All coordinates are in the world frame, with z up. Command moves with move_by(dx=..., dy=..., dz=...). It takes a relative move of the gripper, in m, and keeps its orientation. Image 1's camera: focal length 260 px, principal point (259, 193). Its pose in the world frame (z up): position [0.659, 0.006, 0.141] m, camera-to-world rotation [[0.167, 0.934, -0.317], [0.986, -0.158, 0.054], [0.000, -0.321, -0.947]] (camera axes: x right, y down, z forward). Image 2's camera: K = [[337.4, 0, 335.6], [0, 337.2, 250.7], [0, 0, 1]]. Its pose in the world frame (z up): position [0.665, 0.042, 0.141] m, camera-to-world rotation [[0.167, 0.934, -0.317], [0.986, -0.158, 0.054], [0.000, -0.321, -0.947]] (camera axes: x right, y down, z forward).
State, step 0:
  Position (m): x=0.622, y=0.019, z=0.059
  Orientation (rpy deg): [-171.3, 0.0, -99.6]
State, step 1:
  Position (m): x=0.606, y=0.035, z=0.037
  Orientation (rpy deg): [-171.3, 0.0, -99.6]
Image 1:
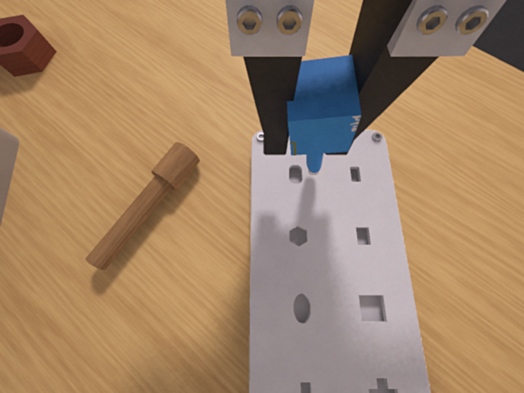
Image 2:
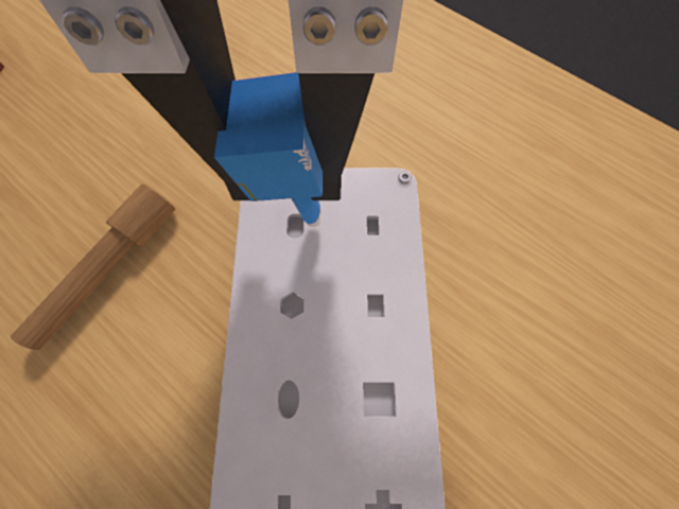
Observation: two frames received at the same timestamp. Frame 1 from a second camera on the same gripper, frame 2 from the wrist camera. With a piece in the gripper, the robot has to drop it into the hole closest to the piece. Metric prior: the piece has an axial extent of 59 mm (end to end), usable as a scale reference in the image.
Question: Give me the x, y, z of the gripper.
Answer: x=0.606, y=0.035, z=0.037
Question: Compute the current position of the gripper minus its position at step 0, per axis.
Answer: x=-0.016, y=0.016, z=-0.022
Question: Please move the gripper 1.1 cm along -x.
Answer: move_by(dx=-0.011, dy=0.000, dz=0.000)
